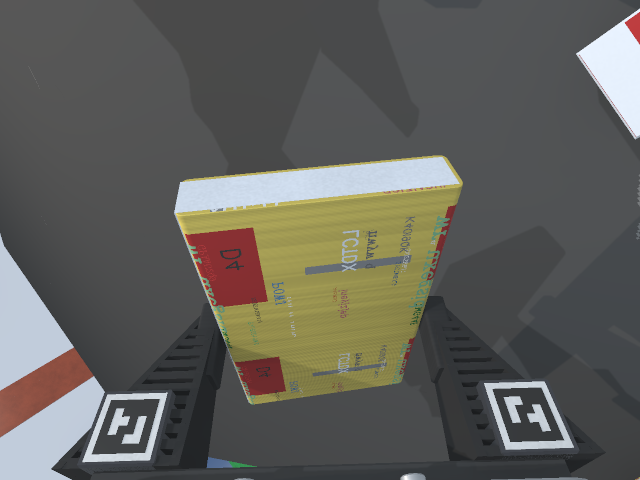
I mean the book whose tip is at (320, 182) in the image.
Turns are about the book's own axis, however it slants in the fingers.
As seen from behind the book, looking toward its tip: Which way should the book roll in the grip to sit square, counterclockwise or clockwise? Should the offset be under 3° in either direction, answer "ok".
counterclockwise
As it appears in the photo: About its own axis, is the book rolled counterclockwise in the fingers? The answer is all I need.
yes
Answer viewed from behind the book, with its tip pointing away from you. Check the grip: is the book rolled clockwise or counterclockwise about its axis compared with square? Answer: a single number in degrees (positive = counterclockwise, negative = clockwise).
-7
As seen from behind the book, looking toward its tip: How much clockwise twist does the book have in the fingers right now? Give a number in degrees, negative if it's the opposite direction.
7
